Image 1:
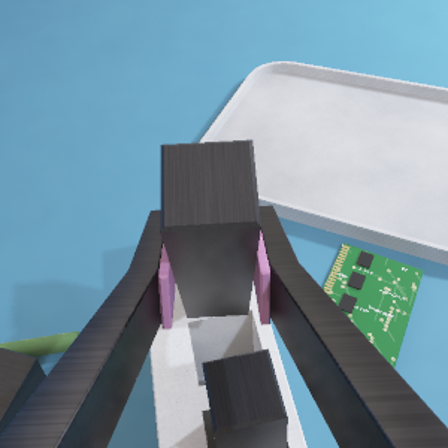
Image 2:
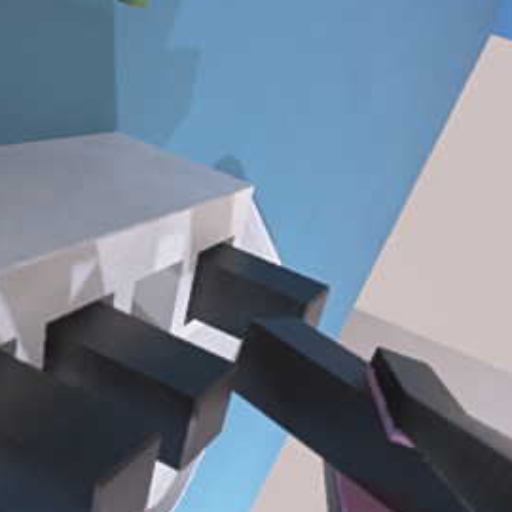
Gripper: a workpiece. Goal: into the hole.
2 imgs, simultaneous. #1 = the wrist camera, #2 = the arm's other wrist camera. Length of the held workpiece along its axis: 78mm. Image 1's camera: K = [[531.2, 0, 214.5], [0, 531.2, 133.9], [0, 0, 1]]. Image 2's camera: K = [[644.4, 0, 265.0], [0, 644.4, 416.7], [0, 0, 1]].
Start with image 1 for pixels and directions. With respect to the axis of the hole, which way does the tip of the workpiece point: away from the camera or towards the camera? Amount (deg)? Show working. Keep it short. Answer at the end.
If it were straight, the workpiece would be seen about 35° from end-on
It's seen about 15° from end-on
Its tail end leans 35 - 15 = 20° towards the camera, so its tip points away from the camera
=> away, 20°
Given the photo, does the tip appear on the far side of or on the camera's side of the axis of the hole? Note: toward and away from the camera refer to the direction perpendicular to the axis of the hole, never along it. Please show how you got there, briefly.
Image 1: tip at [216, 286], hole at [226, 345]
Image 2: tip at [260, 349], hole at [153, 311]
Let g be the gap along the axis, d the offset away from image 1's camera, and s the offset to the right in image 1
s ≈ -1.1 mm
In image 1 it looks 17.9 mm out along the axis: 0.49 g + 0.87 d = 17.9
In image 2 it looks 28.8 mm out along the axis: 0.91 g + 0.38 d + 0.17 s = 28.8
Solving: g = 30.4 mm, d = 3.4 mm
=> far side
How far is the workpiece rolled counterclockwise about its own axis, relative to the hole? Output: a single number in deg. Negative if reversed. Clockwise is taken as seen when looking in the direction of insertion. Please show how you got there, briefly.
Across its tip, its midline runs from [189, 288] to [243, 285]
Matched to the hole, that would run from [189, 292] to [242, 281]
So it's rolled about 9° clockwise
=> -9
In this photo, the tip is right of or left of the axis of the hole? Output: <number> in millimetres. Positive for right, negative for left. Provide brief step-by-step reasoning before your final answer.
Tip at [216, 286], hole at [226, 345]
Gap along the axis ≈ 30.5 mm
Pushed straight in, it lands at [222, 337]
Its miss has a component of 3.2 px left
Scale that way ≈ 2.82 px/mm
Offset = 3.2 / 2.82 = 1.1 mm
=> -1.1
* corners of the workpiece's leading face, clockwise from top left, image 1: [188, 261], [241, 258], [245, 312], [190, 315]
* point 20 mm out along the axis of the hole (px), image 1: [222, 313]
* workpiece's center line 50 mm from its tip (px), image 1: [212, 231]
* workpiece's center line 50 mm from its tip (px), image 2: [415, 456]
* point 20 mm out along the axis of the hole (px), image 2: [218, 340]
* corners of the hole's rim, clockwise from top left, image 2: [134, 281], [184, 258], [169, 335], [121, 366]
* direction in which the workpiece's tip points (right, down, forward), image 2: [-0.69, -0.53, 0.49]
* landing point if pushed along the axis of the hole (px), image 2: [160, 305]
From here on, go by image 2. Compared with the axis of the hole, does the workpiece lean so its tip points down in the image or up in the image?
up
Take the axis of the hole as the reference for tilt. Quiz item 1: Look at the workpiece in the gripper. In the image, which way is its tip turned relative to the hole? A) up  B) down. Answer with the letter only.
A
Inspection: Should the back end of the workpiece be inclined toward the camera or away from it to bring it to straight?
The back end should be inclined 19° away from the camera.
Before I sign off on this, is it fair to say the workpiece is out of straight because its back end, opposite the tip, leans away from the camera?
No
